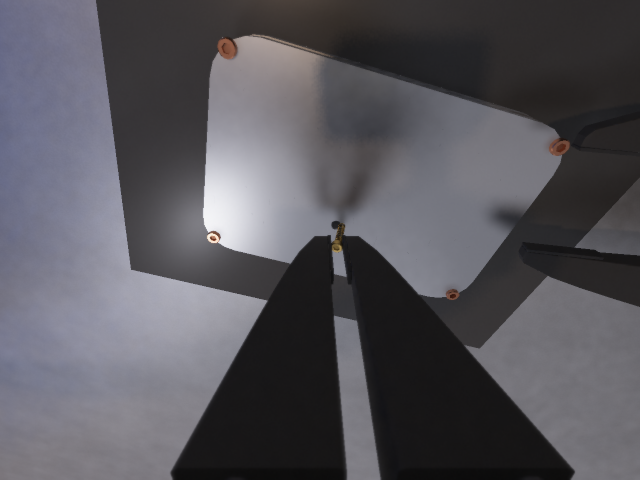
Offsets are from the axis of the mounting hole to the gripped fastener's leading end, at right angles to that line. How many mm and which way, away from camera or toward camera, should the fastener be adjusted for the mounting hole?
1.1 mm away from the camera.

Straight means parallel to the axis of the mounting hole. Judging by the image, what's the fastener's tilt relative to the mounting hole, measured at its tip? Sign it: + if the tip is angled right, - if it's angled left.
7°

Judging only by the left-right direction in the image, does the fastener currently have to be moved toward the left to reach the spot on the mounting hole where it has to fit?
Yes

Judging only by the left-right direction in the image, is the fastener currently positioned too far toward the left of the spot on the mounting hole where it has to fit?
No
